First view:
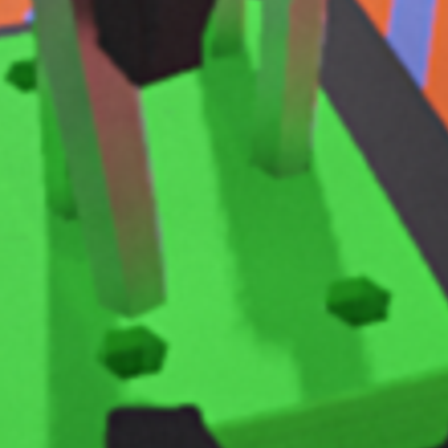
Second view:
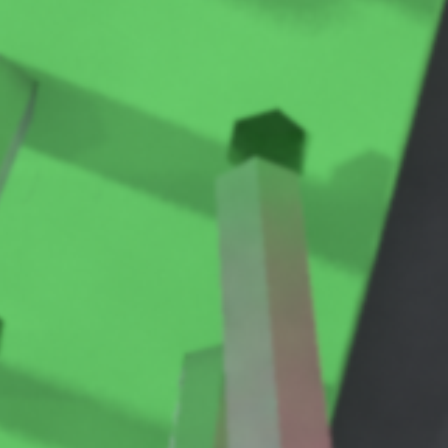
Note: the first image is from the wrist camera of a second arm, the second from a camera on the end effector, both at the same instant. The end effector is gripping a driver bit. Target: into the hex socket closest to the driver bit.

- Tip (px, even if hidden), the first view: (133,290)
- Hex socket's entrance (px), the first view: (132,351)
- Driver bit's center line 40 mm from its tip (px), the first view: (92,66)
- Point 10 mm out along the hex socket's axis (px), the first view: (133,299)
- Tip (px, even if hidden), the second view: (257,191)
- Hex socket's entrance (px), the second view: (269,147)
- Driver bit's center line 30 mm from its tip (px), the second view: (275,406)
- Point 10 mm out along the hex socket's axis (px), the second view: (265,192)
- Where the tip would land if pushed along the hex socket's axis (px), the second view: (261,143)
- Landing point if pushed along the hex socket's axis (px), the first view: (133,346)
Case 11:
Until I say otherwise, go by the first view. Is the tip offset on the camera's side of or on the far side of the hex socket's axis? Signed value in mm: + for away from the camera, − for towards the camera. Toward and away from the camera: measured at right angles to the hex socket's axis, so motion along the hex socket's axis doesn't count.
0.9
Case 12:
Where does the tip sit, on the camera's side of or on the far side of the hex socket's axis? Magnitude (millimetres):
Far side, 0.9 mm
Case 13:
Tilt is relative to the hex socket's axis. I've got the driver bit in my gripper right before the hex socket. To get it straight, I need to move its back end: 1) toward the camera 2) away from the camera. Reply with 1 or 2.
2
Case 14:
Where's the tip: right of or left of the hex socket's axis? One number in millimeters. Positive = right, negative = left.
0.1
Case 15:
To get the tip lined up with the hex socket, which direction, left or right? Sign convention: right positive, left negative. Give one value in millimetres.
-0.1
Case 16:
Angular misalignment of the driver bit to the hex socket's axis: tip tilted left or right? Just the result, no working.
Right
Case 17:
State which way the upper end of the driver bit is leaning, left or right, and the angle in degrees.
Left, 6 degrees
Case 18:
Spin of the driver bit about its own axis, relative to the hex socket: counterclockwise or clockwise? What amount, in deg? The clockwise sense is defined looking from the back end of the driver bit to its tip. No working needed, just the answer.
Counterclockwise, 13 degrees
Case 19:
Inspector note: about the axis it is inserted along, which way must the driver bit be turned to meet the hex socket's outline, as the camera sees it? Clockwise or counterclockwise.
clockwise
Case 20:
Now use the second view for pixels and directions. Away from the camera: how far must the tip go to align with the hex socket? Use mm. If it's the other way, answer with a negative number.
0.4
